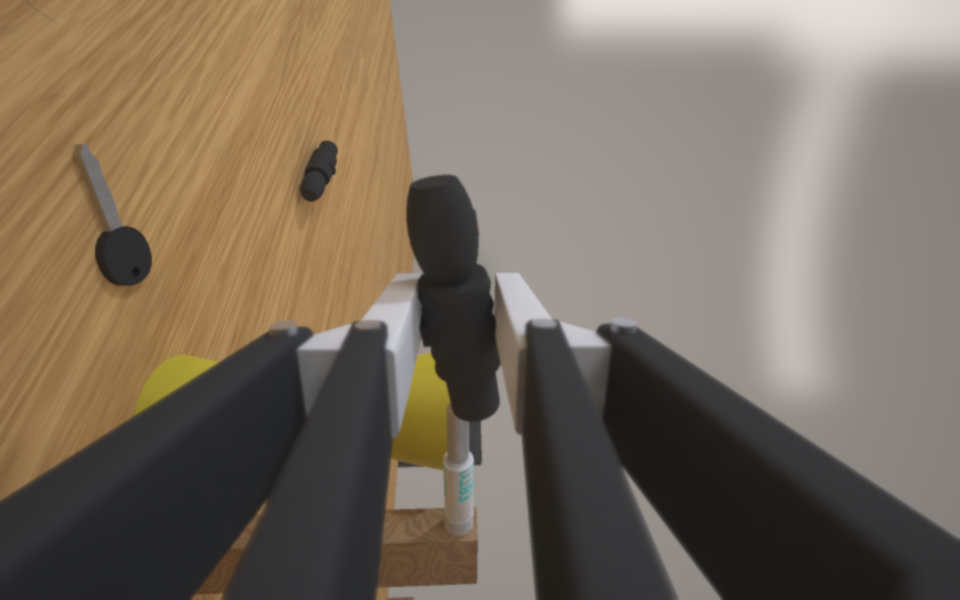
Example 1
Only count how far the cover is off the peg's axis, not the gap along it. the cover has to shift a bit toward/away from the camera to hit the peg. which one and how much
away, 1.9 mm

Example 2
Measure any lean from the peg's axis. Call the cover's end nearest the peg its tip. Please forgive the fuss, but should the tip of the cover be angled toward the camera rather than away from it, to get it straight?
Yes

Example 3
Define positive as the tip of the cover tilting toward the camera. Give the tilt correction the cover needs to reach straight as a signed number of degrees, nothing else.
4.6

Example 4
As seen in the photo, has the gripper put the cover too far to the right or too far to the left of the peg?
It has put it too far to the right.

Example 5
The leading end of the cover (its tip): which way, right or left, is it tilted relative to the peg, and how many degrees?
Right, 8.6°

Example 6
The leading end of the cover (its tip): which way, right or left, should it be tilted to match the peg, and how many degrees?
Left, 8.6°

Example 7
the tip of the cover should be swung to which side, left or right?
left
